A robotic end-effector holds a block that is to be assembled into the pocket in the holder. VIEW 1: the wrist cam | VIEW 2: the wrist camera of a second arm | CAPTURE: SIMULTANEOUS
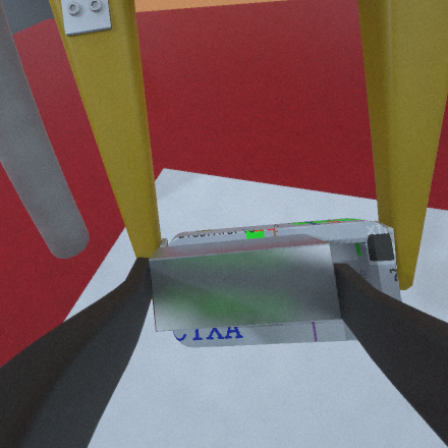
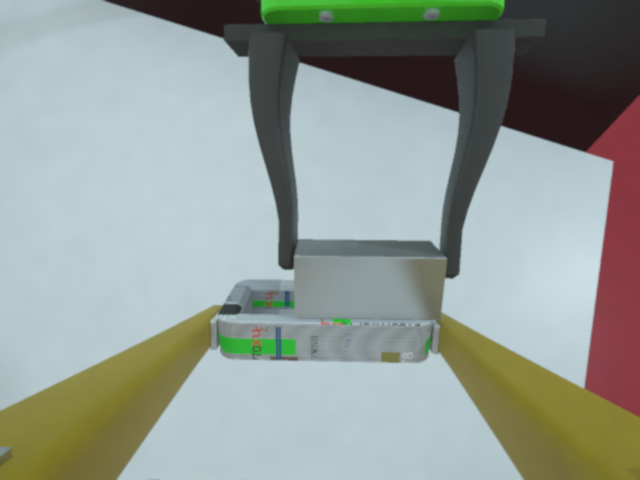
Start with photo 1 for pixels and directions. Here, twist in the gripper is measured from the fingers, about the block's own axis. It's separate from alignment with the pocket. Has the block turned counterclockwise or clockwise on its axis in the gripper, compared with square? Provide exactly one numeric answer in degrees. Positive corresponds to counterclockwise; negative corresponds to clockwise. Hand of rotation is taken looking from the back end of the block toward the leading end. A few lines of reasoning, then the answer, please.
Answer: Across its leading end, its midline runs from (161, 275) to (308, 263)
Square in the fingers, that would run from (161, 267) to (309, 272)
So it's rolled about 7° counterclockwise
Answer: 7
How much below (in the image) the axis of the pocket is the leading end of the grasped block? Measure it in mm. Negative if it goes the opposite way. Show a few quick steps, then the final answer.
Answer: Leading end at (233, 269), pocket at (290, 283)
Gap along the axis ≈ 0.2 mm
Pushed straight in, it lands at (233, 269)
Its miss has a component of 12.4 px up in the image
Scale that way ≈ 2.82 px/mm
Offset = 12.4 / 2.82 = 4.4 mm
Answer: -4.4
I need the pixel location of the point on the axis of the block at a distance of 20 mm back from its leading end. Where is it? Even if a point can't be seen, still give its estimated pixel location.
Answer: (239, 284)
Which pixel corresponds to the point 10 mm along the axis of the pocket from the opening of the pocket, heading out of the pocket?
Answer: (298, 291)
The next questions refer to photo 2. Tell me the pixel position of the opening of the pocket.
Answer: (315, 299)
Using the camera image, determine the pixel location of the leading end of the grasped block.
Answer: (364, 306)
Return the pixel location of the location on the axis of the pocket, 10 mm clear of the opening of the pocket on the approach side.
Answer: (315, 276)
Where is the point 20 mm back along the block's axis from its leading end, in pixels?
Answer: (366, 258)
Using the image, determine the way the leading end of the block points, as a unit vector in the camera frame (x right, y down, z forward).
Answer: [-0.01, 0.96, 0.29]
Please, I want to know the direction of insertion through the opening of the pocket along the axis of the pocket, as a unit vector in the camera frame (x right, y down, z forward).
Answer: [-0.01, 0.96, 0.29]
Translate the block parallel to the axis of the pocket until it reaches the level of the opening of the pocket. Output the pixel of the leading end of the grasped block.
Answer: (364, 306)
